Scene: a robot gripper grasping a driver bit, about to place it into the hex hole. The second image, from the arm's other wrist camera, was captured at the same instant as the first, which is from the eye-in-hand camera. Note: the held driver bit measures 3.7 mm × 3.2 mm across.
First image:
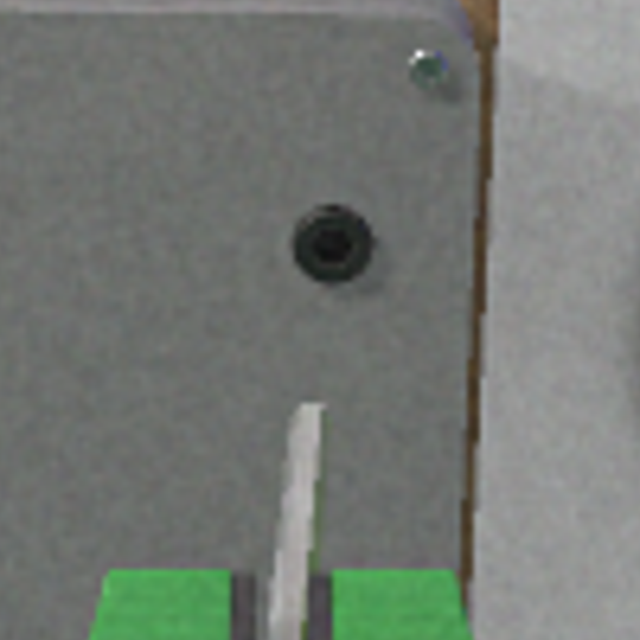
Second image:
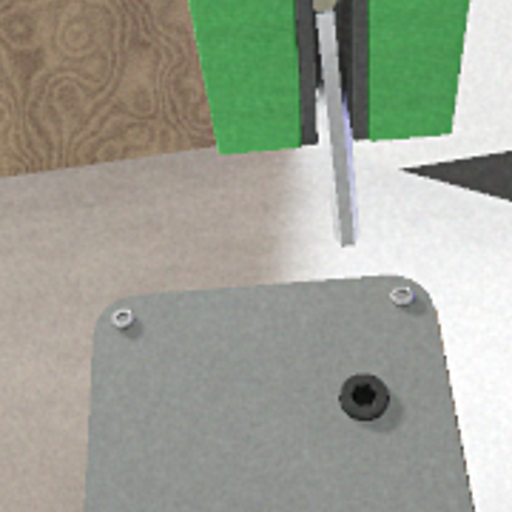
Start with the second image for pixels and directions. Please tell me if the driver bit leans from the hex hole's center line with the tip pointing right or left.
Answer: right

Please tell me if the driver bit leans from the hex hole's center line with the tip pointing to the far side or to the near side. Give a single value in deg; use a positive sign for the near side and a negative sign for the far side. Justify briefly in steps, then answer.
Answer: If it were straight, the driver bit would be seen about 36° from end-on
It's seen about 28° from end-on
Its rear end leans 36 - 28 = 8° to the near side, so its tip points to the far side
Answer: -8

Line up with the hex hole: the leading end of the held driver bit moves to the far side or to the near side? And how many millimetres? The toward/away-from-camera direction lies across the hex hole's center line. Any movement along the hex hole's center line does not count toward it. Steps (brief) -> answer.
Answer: The second image: tip at (347, 237), hex hole at (364, 394)
The first image: tip at (311, 416), hex hole at (332, 248)
Let g be the gap along the axis, d the offset away from the second image's camera, and s the offset to the right in the second image
s ≈ -2.8 mm
In the second image it looks 21.8 mm out along the axis: 0.48 g + 0.88 d + 0.01 s = 21.8
In the first image it looks 14.8 mm out along the axis: 0.38 g - 0.91 d + 0.16 s = 14.8
Solving: g = 43.2 mm, d = 1.3 mm
Answer: near side, 1.3 mm

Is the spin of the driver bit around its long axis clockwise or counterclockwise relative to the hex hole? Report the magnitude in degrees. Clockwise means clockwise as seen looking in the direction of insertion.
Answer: Hard to tell from this view: somewhere between 20° clockwise and 15° counterclockwise. I'd look again from closer, or from another side.

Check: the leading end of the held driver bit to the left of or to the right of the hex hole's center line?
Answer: left
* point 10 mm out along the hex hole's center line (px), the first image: (334, 286)
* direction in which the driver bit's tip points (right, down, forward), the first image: [0.06, -0.55, 0.83]
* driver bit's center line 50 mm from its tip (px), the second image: (324, 17)
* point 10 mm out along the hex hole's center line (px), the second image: (364, 364)
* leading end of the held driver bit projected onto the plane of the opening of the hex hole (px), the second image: (347, 387)
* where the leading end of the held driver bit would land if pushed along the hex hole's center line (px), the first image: (307, 234)

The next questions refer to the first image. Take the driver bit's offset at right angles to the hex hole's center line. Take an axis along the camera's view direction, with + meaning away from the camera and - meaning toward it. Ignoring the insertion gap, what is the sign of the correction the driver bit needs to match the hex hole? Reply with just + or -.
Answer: +

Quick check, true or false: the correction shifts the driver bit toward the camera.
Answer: False
